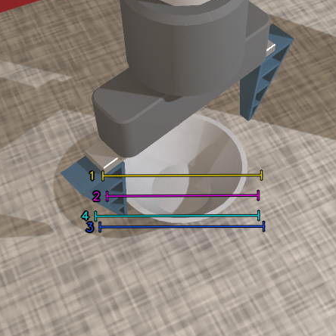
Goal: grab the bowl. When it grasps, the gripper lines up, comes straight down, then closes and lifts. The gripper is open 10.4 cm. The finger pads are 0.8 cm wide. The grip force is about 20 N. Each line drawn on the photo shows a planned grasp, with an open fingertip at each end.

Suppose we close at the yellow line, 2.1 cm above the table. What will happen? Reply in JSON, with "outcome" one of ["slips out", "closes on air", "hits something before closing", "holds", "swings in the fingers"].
{"outcome": "holds"}
